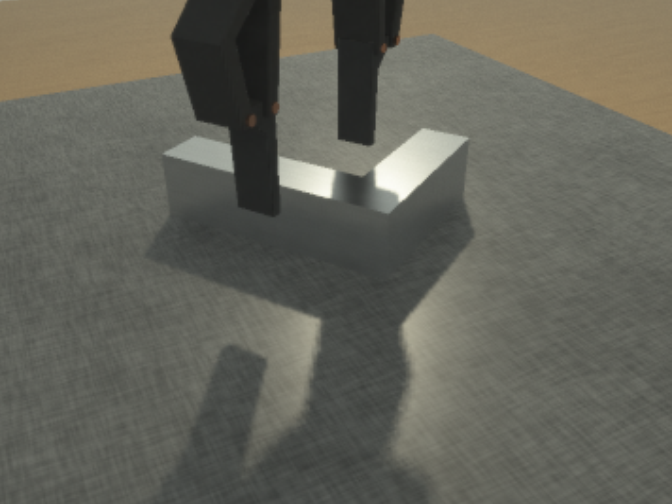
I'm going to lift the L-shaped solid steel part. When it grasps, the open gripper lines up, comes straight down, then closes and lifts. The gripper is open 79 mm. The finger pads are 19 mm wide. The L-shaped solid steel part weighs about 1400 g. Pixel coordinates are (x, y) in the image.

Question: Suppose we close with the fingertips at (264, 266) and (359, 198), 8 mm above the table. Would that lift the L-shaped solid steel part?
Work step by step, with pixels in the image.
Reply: Way in: clear.
The fingers overlap it by 27 mm from their tips.
Width at the pads: 27 mm
Once gripped, the pads press on it head-on.
Weight: about 1400 g
Center of mass: (330, 197), 17 mm horizontally from the middle of where it's gripped
The pads can hold that.
Answer: Yes
